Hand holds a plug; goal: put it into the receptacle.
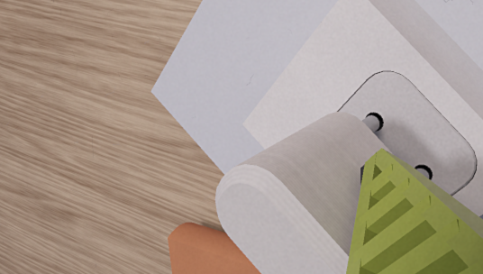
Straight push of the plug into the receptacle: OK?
Yes. It's lined up and straight, so slide it straight in.

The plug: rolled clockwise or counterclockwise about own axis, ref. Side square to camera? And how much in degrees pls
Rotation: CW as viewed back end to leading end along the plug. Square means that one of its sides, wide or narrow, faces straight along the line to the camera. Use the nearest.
Clockwise, 2 deg
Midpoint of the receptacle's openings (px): (398, 147)
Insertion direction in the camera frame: [0.45, -0.32, 0.84]
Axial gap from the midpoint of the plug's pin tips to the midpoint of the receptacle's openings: 1.4 mm
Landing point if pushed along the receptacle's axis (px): (398, 147)
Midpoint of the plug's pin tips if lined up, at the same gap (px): (396, 149)
